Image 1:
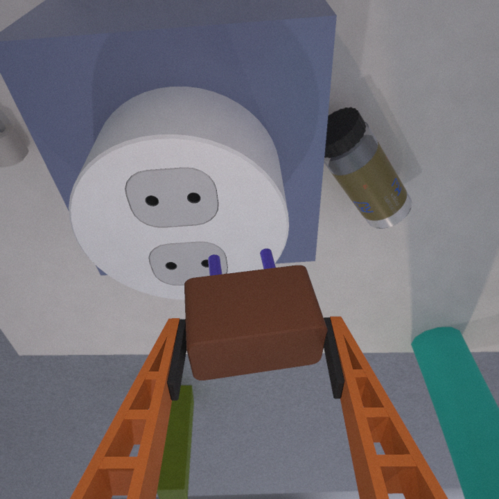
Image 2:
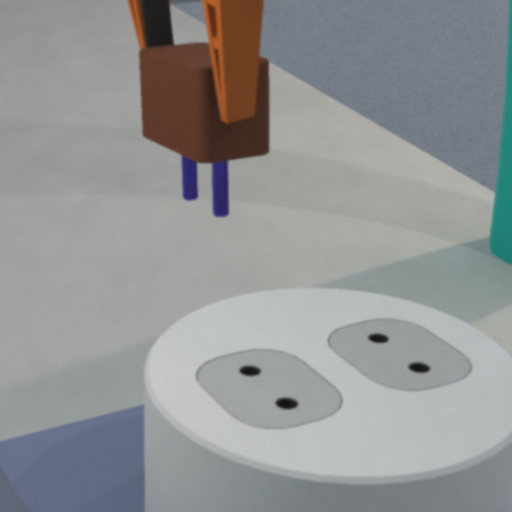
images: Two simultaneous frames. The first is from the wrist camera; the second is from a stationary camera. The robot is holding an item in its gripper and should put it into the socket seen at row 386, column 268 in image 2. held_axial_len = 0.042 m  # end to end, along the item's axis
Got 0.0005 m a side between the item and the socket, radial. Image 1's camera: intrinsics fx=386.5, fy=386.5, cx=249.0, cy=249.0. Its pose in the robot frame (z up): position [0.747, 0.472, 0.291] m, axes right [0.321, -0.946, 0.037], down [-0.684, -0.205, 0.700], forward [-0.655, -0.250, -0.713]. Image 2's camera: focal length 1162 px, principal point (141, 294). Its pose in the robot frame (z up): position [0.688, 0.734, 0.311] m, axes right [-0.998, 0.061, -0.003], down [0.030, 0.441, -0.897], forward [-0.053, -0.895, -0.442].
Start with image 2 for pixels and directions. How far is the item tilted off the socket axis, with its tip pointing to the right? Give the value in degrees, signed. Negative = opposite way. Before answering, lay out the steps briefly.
Tip at (205, 207)
30 mm back along its center line: (202, 97)
If it were straight, that would be at (207, 100)
The difference has a component of 5.7 px to the left
At about 3.8 px/mm, that's 5.7 / 3.8 = 1.5 mm
Its rear end leans asin(1.5 / 30) = 3° that way, so its tip points to the right
Final answer: +3

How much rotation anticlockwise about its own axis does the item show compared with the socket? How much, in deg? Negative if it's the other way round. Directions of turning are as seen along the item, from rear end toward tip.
-2

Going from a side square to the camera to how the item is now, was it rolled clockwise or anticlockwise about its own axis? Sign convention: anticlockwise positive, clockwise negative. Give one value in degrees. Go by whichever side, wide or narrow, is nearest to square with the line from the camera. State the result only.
+26

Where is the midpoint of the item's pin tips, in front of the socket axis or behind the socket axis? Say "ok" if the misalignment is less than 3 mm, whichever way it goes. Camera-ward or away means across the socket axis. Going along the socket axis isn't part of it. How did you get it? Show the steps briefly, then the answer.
Image 2: tip at (205, 207), socket at (268, 386)
Image 1: tip at (239, 254), socket at (172, 199)
Let g be the gap along the axis, d the offset away from image 2's camera, and s the offset to the right in image 2
s ≈ -18.7 mm
In image 2 it looks 47.8 mm out along the axis: 0.86 g + 0.51 d + 0.02 s = 47.8
In image 1 it looks 26.9 mm across the axis (right is positive): 0.98 d - 0.21 s = 26.9
Solving: g = 42.1 mm, d = 23.4 mm
Final answer: Behind

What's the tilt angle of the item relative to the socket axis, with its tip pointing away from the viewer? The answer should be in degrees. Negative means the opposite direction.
-6

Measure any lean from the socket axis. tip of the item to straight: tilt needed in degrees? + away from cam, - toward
+6°
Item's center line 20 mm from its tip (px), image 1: (247, 297)
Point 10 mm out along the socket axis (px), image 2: (269, 354)
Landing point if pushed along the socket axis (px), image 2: (202, 342)
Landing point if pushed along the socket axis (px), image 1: (238, 187)

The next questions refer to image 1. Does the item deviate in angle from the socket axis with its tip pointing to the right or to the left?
Left

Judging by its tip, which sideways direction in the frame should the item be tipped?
Right
